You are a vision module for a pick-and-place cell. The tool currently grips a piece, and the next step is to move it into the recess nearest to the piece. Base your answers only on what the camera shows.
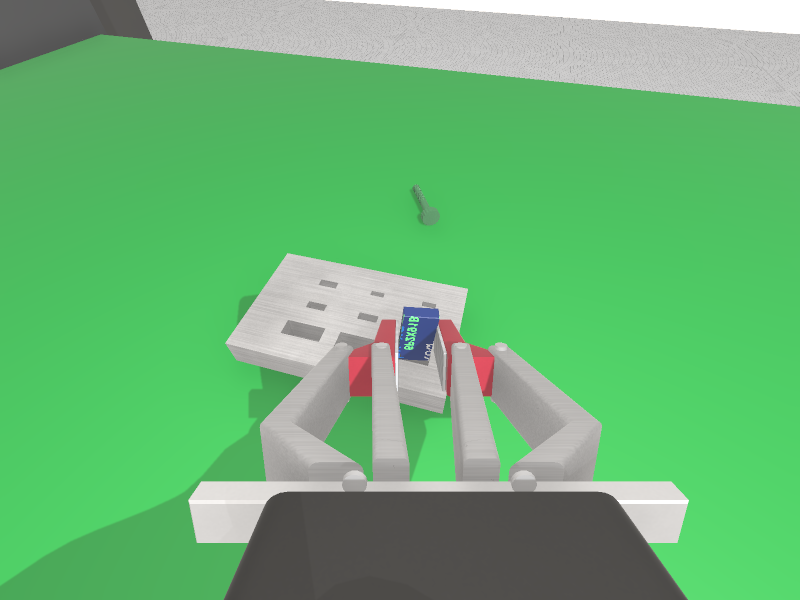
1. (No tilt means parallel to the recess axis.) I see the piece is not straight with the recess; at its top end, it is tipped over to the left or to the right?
It is tipped to the right.
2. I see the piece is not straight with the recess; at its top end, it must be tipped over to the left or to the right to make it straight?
It must be tipped to the left.
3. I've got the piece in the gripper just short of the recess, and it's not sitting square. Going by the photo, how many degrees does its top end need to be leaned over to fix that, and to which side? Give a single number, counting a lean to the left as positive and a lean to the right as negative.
5°
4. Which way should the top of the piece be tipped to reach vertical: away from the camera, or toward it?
toward
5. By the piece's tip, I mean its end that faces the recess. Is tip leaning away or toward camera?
toward
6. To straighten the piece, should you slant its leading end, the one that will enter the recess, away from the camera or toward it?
away
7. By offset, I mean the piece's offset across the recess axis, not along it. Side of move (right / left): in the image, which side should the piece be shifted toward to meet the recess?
Right
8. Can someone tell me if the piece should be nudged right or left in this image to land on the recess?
It should be nudged right.
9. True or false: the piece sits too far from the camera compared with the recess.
False
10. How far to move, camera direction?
3.7 mm away from the camera.
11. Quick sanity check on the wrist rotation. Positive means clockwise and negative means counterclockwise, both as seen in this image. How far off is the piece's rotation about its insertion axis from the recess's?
-15°
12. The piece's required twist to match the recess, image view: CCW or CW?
CW
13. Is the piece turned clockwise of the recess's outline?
No.
